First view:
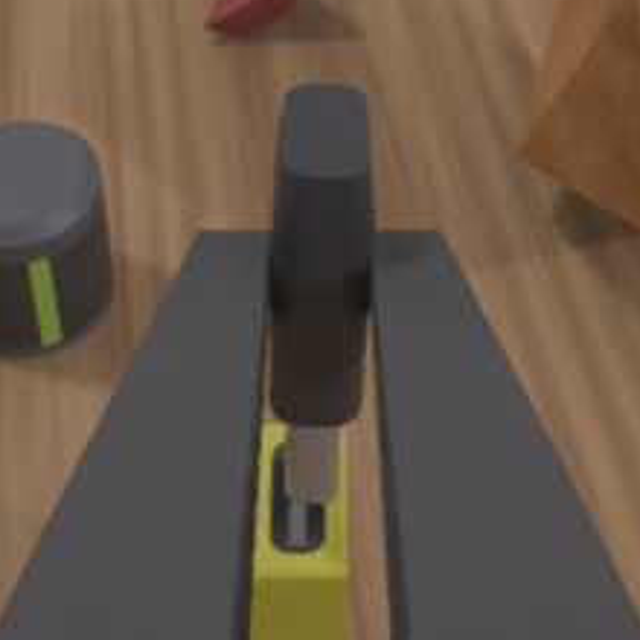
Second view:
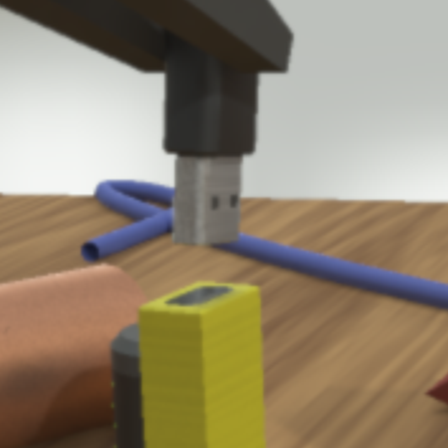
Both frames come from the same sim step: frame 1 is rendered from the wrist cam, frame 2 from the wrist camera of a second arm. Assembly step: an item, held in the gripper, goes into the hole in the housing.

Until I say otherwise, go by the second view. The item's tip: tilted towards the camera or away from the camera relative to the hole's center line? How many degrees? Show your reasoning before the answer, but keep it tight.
If it were straight, the item would be seen about 79° from end-on
It's seen about 85° from end-on
Its back end leans 85 - 79 = 6° away from the camera, so its tip points towards the camera
Answer: Towards, 6 deg
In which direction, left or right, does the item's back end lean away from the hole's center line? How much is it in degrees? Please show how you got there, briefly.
Tip at (206, 242)
20 mm back along its center line: (212, 86)
If it were straight, that would be at (199, 87)
The difference has a component of 13.0 px right
At about 7.81 px/mm, that's 13.0 / 7.81 = 1.7 mm
Its back end leans asin(1.7 / 20) = 5° that way, so its tip points left
Answer: Right, 5 deg
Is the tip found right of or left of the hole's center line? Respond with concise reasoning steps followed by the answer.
Tip at (206, 242), hole at (199, 295)
Gap along the axis ≈ 7.2 mm
Pushed straight in, it lands at (208, 296)
Its miss has a component of 8.8 px right
Scale that way ≈ 7.57 px/mm
Offset = 8.8 / 7.57 = 1.2 mm
Answer: Right
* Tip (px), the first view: (311, 453)
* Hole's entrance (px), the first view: (297, 495)
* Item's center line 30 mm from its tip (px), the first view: (322, 214)
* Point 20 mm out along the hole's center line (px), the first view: (297, 373)
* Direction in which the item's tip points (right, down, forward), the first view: [-0.03, 0.85, 0.52]
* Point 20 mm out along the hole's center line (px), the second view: (192, 143)
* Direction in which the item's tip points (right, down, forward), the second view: [-0.04, 0.98, 0.21]
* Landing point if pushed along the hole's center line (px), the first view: (311, 494)
